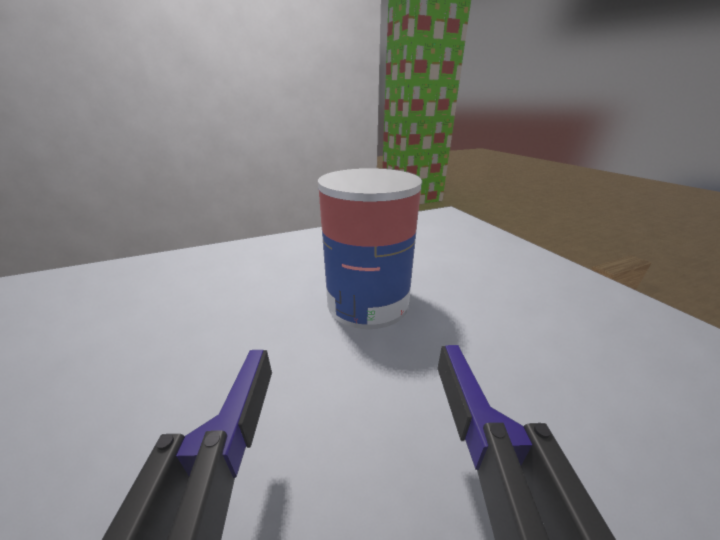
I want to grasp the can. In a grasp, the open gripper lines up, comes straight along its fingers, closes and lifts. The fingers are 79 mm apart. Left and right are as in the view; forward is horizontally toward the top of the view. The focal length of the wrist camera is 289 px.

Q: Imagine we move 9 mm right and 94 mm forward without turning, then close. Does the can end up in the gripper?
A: No

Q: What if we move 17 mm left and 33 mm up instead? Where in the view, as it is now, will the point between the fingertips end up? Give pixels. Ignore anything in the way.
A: [313, 302]

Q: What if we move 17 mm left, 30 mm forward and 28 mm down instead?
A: [329, 353]

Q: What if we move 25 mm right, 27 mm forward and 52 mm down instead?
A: [395, 384]

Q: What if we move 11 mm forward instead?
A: [355, 342]

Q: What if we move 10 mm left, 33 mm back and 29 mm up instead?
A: [321, 374]

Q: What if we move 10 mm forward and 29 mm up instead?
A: [355, 296]

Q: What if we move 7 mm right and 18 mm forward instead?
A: [368, 331]

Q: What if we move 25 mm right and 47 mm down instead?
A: [401, 419]
